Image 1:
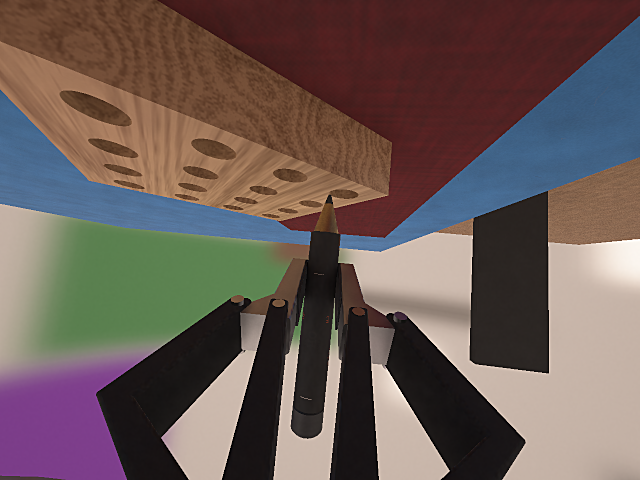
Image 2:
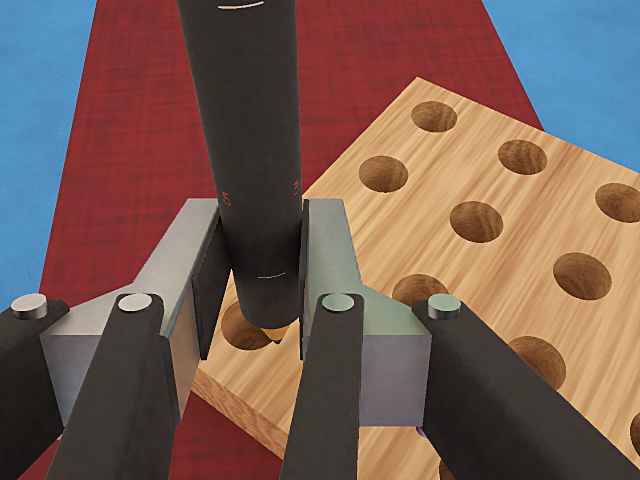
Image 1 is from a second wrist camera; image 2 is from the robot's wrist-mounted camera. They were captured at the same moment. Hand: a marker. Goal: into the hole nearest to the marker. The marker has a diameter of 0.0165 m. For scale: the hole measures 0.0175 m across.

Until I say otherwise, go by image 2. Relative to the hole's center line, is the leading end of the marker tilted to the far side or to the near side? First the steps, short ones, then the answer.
If it were straight, the marker would be seen about 26° from end-on
It's seen about 28° from end-on
Its rear end leans 28 - 26 = 2° to the far side, so its leading end points to the near side
Answer: Near side

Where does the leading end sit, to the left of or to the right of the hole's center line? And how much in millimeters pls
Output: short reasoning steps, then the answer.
Leading end at (277, 341), hole at (251, 322)
Gap along the axis ≈ 3.7 mm
Pushed straight in, it lands at (278, 347)
Its miss has a component of 22.5 px right
Scale that way ≈ 3.51 px/mm
Offset = 22.5 / 3.51 = 6.4 mm
Answer: Right, 6.4 mm

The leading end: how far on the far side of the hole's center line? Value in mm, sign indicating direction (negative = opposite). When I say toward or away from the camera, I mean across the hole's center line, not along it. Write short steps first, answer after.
Image 2: leading end at (277, 341), hole at (251, 322)
Image 1: leading end at (329, 195), hole at (343, 194)
Let g be the gap along the axis, d the offset away from image 2's camera, and s the offset to the right in image 2
s ≈ 6.4 mm
In image 2 it looks -6.7 mm out along the axis: 0.48 g + 0.88 d - 0.03 s = -6.7
In image 1 it looks 0.9 mm out along the axis: 0.95 g + 0.31 d + 0.05 s = 0.9
Solving: g = 3.7 mm, d = -9.4 mm
Answer: -9.4

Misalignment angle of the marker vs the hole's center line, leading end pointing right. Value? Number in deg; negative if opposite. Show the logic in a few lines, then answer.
Leading end at (277, 341)
50 mm back along its center line: (264, 229)
If it were straight, that would be at (263, 234)
The difference has a component of 2.0 px right
At about 4.79 px/mm, that's 2.0 / 4.79 = 0.4 mm
Its rear end leans asin(0.4 / 50) = 0° that way
Answer: 0
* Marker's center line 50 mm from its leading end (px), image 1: (320, 284)
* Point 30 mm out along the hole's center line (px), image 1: (339, 244)
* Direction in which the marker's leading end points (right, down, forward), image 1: [0.10, -0.99, 0.08]
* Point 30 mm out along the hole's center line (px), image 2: (239, 266)
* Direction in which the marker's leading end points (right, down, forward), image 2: [0.00, 0.61, 0.79]
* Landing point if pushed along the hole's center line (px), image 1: (330, 188)
